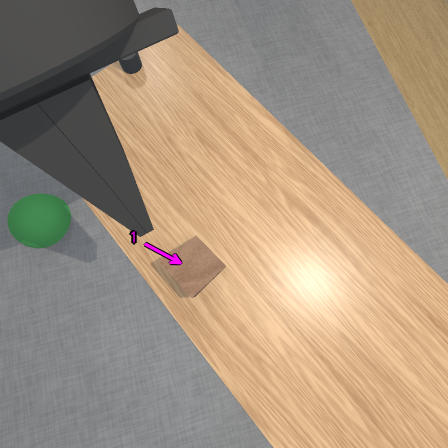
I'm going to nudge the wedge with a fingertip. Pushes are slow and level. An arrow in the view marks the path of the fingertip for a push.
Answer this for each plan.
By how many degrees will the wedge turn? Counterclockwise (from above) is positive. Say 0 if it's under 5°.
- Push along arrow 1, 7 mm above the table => 0
